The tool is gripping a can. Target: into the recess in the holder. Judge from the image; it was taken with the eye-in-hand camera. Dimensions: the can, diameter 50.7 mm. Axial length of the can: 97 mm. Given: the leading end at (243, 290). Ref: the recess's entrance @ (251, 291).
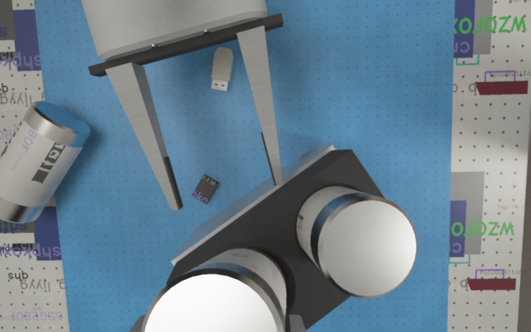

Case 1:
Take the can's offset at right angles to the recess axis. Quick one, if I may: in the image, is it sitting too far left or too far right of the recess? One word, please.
left
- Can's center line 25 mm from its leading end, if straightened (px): (245, 307)
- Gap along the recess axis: 8.2 mm
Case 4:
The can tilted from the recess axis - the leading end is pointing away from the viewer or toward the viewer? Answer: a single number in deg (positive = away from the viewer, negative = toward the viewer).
10
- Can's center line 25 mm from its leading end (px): (238, 299)
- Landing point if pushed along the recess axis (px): (243, 285)
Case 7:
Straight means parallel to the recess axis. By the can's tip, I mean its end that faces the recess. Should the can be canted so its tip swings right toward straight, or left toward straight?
Left
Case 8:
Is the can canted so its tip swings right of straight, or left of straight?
Right
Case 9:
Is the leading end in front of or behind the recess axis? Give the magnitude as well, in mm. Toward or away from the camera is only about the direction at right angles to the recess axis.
4.4 mm in front
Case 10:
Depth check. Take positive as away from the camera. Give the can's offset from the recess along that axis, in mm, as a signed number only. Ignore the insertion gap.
-4.4
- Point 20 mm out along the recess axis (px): (253, 303)
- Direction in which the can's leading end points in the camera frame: [0.06, 0.13, 0.99]
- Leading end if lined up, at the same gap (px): (252, 296)
